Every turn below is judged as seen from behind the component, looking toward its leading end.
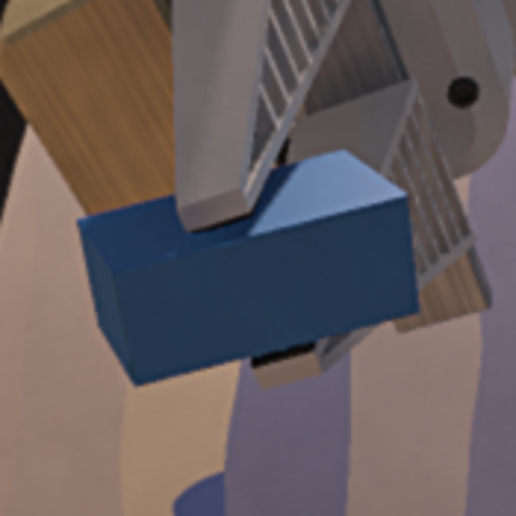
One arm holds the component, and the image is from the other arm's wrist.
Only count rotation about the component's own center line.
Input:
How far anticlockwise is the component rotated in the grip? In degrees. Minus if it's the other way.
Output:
15
